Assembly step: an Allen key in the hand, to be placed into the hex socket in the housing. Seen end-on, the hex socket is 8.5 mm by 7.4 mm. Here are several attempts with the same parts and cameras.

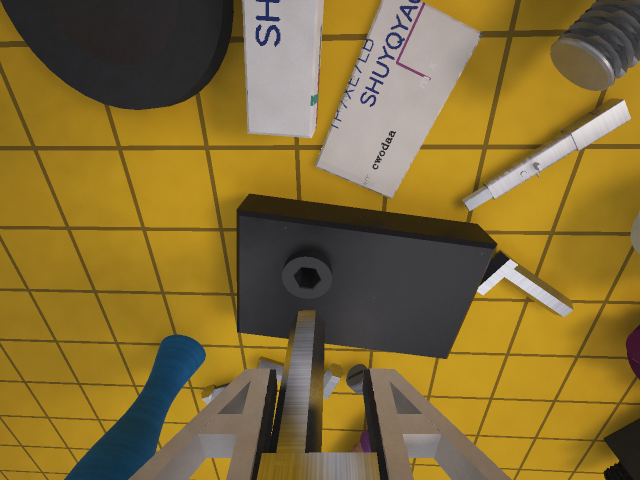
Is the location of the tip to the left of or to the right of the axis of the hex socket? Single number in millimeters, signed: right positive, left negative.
2

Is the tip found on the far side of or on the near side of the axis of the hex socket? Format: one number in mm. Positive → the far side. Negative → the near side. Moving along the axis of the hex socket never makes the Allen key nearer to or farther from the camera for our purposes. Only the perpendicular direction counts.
-5

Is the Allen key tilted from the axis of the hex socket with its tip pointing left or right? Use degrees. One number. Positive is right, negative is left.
-0.5

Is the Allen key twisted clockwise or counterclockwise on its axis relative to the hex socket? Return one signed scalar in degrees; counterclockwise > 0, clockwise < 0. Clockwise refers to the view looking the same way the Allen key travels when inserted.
11.0

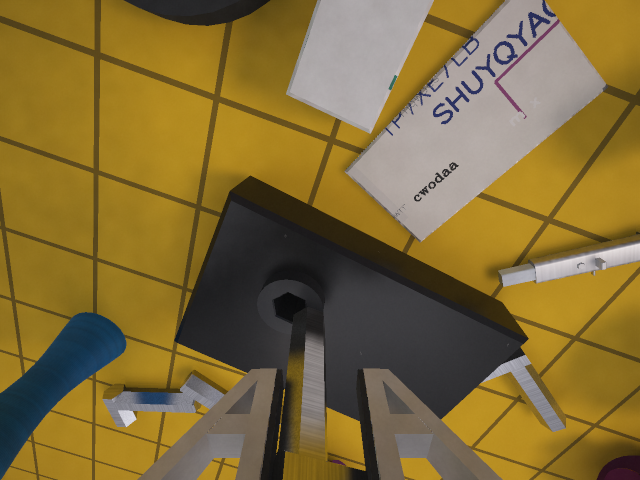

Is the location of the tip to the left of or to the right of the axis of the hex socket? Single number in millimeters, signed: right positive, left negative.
5

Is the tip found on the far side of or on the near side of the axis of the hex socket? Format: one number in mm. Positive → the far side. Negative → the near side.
1

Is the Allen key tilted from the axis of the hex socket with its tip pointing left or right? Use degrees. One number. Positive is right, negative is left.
-6.1

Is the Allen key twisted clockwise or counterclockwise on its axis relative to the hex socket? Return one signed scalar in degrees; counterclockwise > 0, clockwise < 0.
2.2

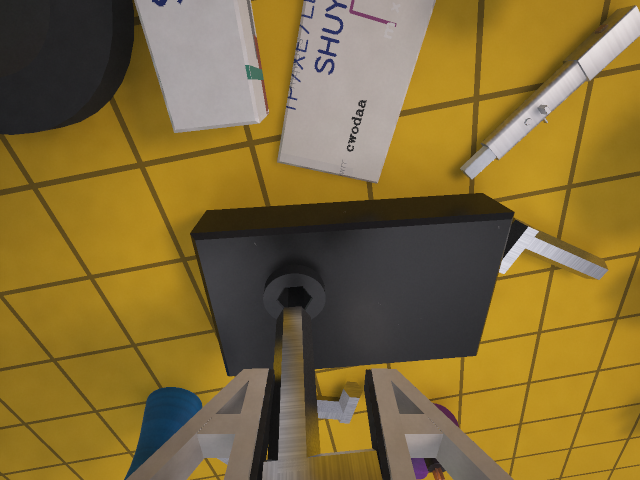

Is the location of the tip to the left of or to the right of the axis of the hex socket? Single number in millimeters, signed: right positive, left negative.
0

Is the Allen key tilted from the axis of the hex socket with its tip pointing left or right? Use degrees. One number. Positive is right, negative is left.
-0.8

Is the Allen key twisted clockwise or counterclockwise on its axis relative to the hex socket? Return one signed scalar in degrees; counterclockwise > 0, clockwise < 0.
-0.4

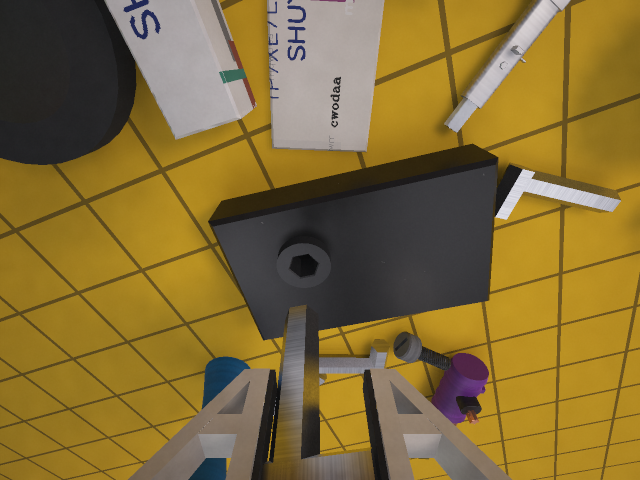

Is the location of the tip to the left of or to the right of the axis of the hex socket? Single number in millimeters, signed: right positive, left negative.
0

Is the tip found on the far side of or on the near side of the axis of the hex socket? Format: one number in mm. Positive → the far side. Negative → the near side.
0

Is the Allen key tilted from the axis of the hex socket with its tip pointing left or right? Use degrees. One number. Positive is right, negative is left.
0.1

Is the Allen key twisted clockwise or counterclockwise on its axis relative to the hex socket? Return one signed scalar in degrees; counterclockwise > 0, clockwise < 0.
0.0
